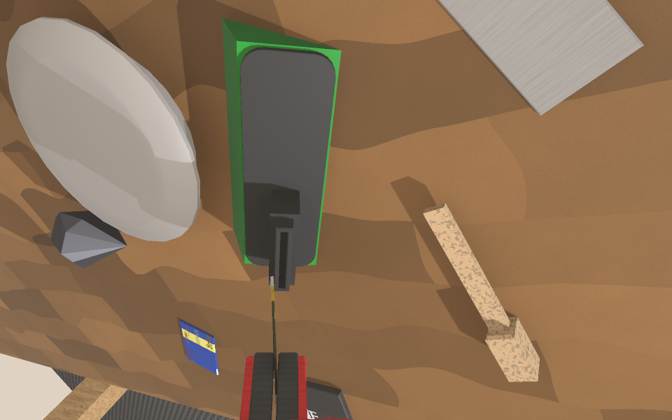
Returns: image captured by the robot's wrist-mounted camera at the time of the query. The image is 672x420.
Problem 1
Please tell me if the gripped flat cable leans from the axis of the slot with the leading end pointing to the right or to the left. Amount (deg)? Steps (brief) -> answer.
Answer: Leading end at [272, 302]
20 mm back along its center line: [274, 354]
If it were straight, that would be at [269, 354]
The difference has a component of 5.2 px to the right
At about 3.28 px/mm, that's 5.2 / 3.28 = 1.6 mm
Its tail end leans asin(1.6 / 20) = 5° that way, so its leading end points to the left
So: 5 deg left
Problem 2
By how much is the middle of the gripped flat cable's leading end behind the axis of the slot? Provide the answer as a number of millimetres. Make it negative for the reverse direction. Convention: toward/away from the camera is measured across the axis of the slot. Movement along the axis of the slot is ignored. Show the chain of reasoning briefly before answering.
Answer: Leading end at [272, 302], slot at [282, 262]
Gap along the axis ≈ 9.6 mm
Pushed straight in, it lands at [273, 280]
Its miss has a component of 18.7 px away from the viewer
Scale that way ≈ 1.91 px/mm
Offset = 18.7 / 1.91 = 9.8 mm
So: 9.8
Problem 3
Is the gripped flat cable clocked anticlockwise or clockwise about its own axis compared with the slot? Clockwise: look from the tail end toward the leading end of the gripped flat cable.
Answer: Anticlockwise
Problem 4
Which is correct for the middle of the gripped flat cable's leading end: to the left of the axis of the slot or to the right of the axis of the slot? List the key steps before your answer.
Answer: Leading end at [272, 302], slot at [282, 262]
Gap along the axis ≈ 9.6 mm
Pushed straight in, it lands at [273, 280]
Its miss has a component of 8.2 px to the left
Scale that way ≈ 2.85 px/mm
Offset = 8.2 / 2.85 = 2.9 mm
So: Left
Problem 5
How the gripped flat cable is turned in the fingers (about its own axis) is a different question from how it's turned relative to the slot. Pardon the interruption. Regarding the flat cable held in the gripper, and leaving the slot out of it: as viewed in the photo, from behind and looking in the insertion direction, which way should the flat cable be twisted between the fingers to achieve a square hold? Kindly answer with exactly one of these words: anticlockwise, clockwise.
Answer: clockwise
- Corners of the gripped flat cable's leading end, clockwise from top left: [270, 276], [273, 276], [274, 325], [271, 325]
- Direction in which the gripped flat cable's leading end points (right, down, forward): [-0.15, -0.64, 0.75]
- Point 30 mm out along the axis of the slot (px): [280, 337]
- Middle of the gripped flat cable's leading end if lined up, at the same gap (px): [282, 283]
